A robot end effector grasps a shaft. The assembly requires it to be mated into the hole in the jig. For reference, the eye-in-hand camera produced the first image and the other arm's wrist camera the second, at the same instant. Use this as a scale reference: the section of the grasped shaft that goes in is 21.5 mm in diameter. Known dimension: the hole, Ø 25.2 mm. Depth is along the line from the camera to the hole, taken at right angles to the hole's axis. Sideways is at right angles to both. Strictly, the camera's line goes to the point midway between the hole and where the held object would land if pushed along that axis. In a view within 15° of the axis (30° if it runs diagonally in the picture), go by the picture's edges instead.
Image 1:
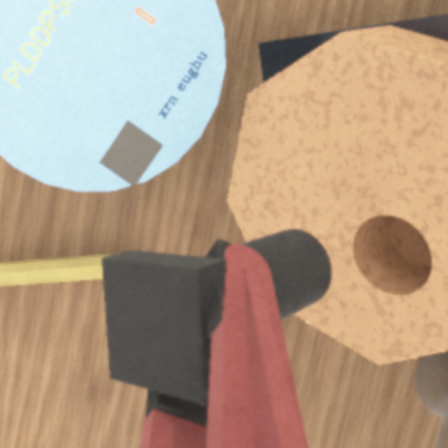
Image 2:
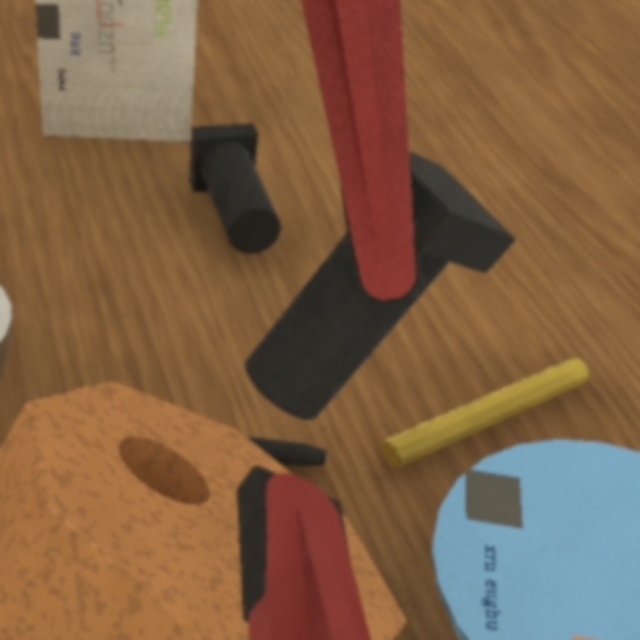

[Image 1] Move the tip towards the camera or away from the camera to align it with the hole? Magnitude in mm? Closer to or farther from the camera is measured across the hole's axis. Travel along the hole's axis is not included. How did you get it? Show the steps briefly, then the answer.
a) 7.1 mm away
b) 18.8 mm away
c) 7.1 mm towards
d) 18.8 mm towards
Image 1: tip at [296, 267], hole at [390, 255]
Image 2: tip at [282, 387], hole at [164, 469]
Let g be the gap along the axis, d the offset away from image 1's camera, and s the offset downward in image 1
s ≈ -12.2 mm
In image 1 it looks 21.9 mm out along the axis: 0.53 g + 0.85 d + 0.05 s = 21.9
In image 2 it looks 31.0 mm out along the axis: 0.91 g + 0.42 d + 0.02 s = 31.0
Solving: g = 31.0 mm, d = 7.1 mm
=> c
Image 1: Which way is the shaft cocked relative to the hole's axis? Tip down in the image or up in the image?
Down
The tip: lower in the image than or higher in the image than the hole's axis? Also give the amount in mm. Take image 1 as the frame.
Higher, 12.2 mm
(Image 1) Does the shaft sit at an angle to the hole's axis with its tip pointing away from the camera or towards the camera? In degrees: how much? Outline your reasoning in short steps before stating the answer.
If it were straight, the shaft would be seen about 39° from end-on
It's seen about 33° from end-on
Its rear end leans 39 - 33 = 6° towards the camera, so its tip points away from the camera
=> Away, 6 degrees
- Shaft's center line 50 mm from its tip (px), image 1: [179, 315]
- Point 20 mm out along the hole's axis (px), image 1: [360, 278]
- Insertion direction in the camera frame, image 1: [0.63, -0.21, 0.75]
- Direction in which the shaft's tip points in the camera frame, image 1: [0.61, -0.08, 0.79]
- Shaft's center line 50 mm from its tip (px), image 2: [417, 222]
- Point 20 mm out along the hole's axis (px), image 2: [207, 403]
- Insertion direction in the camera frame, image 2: [-0.51, 0.80, 0.32]
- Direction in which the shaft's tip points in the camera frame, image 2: [-0.55, 0.71, 0.43]
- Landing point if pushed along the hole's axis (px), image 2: [214, 488]
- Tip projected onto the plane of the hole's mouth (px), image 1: [349, 233]
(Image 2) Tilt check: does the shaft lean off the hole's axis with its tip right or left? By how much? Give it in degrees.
Left, 5 degrees
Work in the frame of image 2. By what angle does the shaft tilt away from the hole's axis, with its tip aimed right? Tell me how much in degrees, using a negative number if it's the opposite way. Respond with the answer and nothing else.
-5
